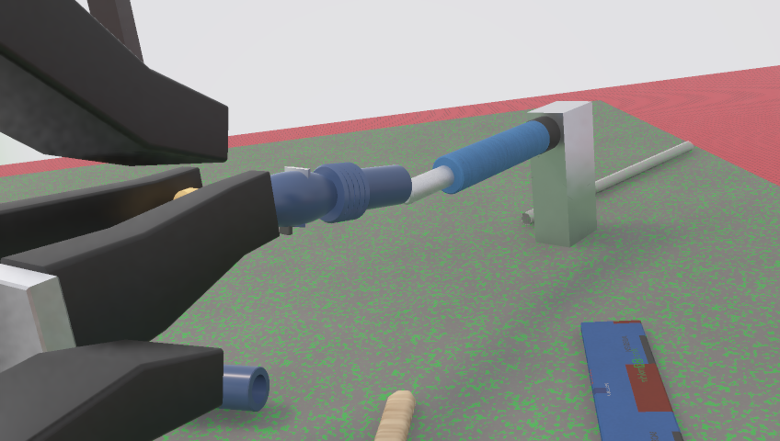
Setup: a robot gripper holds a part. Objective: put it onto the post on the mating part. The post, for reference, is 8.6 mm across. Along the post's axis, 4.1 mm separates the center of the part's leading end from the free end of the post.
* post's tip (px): x=403, y=194
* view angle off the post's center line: 45°
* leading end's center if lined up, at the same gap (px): x=395, y=197
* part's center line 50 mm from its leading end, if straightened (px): x=292, y=228
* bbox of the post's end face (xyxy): [396, 185, 410, 203]
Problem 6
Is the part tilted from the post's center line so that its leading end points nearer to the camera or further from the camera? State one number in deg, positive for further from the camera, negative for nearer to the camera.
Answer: 4
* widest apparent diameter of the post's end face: 18 px
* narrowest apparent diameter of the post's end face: 13 px
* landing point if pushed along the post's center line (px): x=405, y=181
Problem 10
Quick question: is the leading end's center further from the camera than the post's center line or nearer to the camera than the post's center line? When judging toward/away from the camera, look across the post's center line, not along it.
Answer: nearer
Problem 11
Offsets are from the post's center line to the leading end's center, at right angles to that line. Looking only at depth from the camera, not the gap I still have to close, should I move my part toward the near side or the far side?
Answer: Toward the far side.
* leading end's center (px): x=397, y=184
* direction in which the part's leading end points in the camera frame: [0.68, -0.12, 0.73]
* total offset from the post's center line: 5 mm
